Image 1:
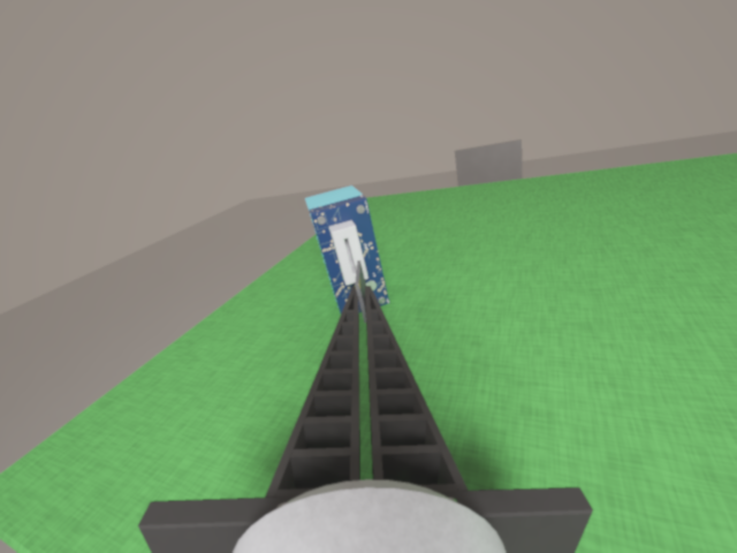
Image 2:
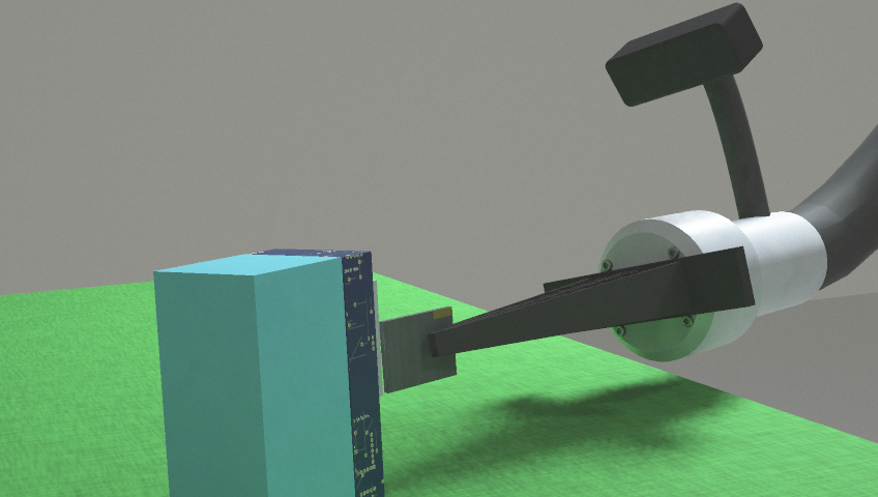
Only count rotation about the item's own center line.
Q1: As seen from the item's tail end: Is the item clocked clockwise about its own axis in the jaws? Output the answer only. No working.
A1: No

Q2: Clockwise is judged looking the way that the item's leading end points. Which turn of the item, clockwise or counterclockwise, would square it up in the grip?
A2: Clockwise

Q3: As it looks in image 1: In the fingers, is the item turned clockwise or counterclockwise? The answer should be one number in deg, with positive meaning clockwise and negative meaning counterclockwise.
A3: -10.8
